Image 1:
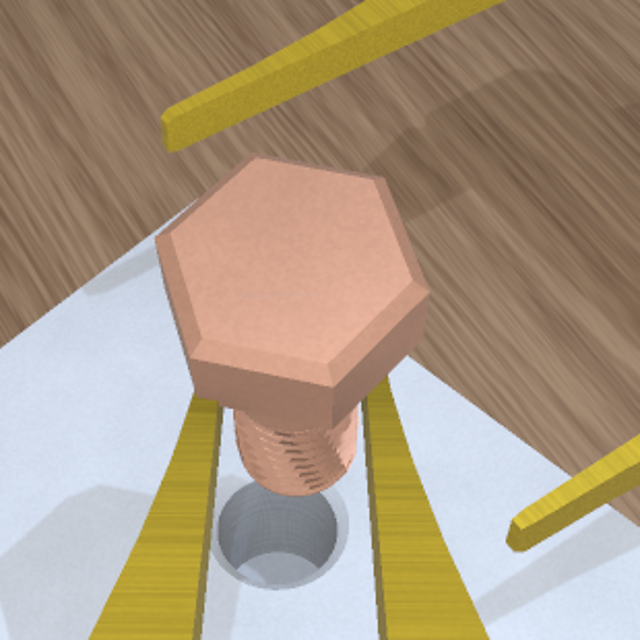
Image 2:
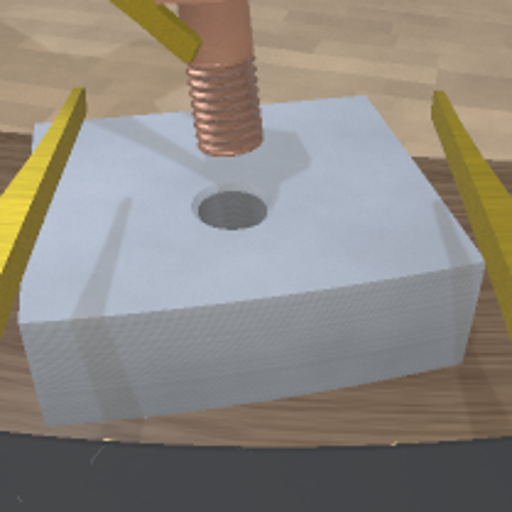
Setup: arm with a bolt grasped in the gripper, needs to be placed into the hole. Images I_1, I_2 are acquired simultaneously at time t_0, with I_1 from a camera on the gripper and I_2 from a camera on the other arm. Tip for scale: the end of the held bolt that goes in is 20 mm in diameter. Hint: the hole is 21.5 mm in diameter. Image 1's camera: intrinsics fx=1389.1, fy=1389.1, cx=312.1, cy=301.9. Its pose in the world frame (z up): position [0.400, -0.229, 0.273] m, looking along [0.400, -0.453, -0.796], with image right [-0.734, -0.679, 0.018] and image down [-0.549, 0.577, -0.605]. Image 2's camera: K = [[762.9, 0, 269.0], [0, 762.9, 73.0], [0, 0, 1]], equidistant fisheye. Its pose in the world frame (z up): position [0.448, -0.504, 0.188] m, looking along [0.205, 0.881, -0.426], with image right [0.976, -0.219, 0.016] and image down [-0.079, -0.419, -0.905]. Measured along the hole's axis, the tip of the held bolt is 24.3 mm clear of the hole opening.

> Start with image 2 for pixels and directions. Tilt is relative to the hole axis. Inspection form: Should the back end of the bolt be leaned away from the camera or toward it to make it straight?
The back end should be leaned 6° toward the camera.

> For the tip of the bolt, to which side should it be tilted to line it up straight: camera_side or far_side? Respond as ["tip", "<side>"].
["tip", "far_side"]

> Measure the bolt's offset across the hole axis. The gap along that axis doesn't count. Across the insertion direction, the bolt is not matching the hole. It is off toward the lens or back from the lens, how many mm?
Toward the lens, 4 mm.

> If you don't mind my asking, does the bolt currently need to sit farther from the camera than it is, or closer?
farther

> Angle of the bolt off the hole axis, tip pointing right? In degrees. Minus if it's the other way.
6

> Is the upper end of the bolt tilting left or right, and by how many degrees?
Left, 6 degrees
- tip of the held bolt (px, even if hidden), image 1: (296, 442)
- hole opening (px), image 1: (277, 523)
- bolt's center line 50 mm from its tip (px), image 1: (291, 297)
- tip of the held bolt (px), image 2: (230, 143)
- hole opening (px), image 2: (232, 205)
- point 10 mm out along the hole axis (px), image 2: (232, 177)
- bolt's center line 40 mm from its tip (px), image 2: (213, 8)
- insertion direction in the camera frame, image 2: [-0.02, 0.90, 0.43]
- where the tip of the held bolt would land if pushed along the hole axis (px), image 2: (231, 212)
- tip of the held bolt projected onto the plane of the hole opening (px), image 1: (295, 514)

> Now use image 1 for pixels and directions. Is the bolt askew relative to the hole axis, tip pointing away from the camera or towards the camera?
away
